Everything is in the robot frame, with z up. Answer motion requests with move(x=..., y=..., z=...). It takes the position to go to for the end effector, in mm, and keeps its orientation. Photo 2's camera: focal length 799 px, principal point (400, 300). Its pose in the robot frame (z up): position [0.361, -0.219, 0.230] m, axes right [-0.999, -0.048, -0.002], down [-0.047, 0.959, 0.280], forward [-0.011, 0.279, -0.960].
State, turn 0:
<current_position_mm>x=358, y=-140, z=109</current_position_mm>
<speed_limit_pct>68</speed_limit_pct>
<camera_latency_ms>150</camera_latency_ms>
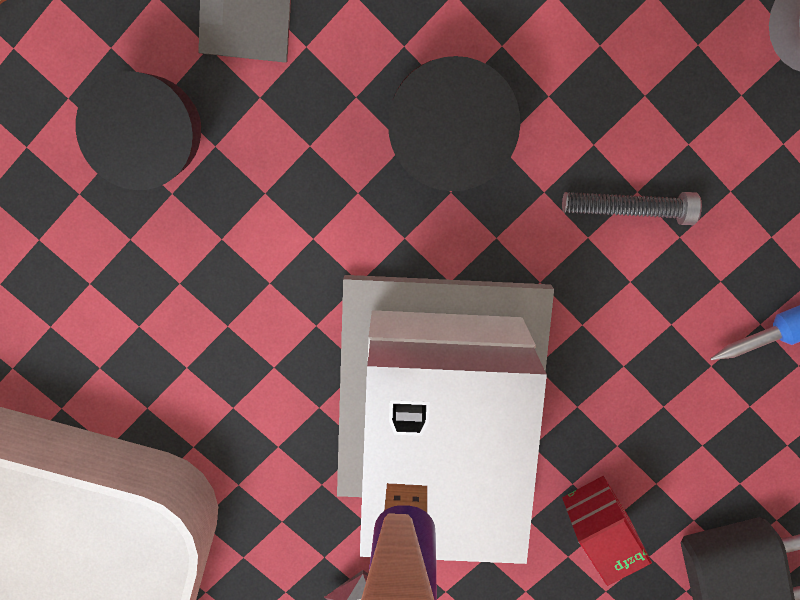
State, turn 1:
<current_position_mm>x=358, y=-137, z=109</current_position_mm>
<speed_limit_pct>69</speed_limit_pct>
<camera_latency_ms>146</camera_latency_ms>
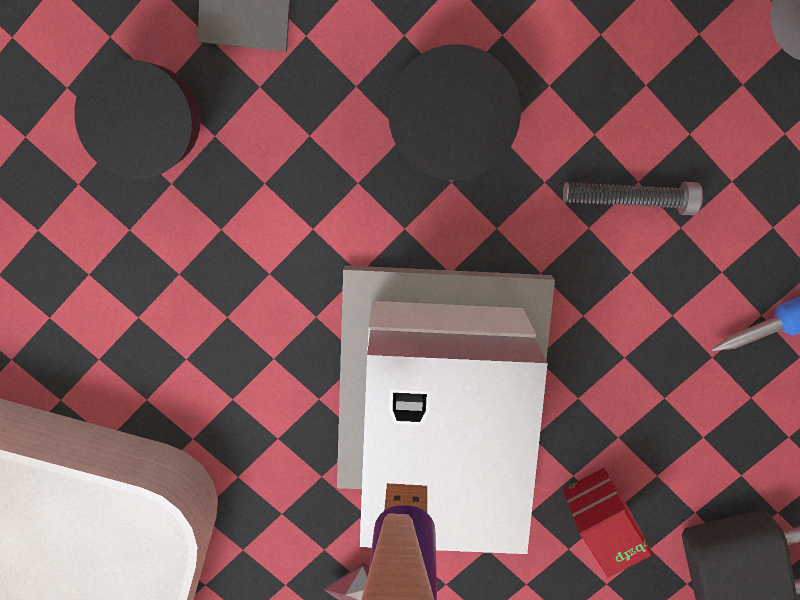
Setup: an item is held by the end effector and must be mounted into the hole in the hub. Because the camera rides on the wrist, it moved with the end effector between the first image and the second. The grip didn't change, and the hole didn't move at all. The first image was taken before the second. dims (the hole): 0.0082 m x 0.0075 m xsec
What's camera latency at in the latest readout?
146 ms
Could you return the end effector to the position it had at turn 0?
move(x=358, y=-140, z=109)
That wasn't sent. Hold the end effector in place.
move(x=358, y=-137, z=109)
